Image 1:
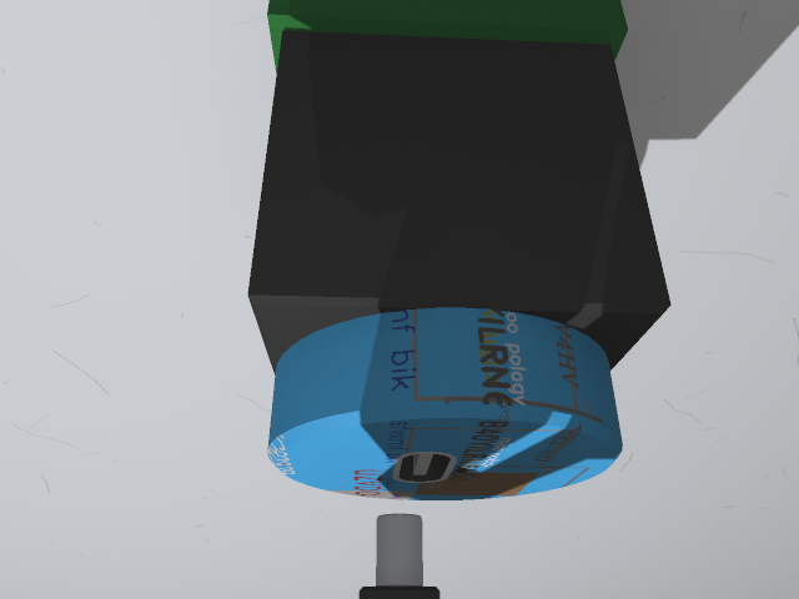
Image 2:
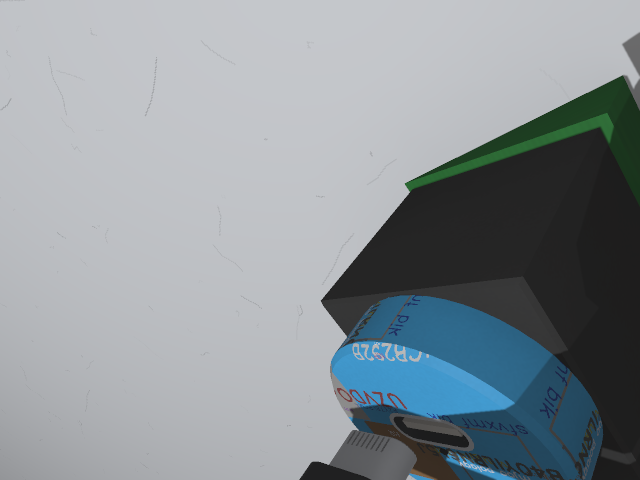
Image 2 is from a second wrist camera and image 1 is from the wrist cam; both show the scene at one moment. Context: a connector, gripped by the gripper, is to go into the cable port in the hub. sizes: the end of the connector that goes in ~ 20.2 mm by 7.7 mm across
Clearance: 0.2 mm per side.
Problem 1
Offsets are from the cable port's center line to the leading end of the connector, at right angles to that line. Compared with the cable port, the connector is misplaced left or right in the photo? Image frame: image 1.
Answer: Left
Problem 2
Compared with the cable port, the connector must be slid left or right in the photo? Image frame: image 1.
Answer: Right
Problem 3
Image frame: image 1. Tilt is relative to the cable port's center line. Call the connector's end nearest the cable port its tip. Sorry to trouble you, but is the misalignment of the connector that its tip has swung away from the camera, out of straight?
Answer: No
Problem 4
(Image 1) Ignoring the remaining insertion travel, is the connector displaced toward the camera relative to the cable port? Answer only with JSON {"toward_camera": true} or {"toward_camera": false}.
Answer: {"toward_camera": false}
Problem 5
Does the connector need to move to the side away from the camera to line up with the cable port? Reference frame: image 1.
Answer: No
